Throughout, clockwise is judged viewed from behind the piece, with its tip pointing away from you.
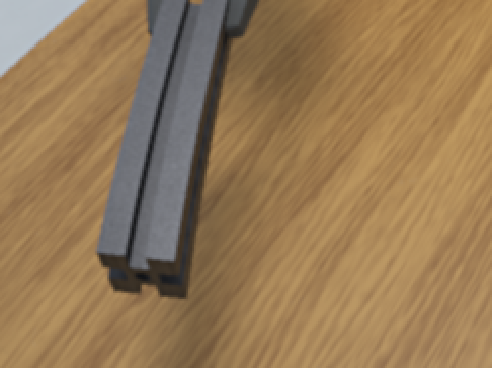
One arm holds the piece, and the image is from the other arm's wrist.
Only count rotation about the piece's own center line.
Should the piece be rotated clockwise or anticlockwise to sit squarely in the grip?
clockwise
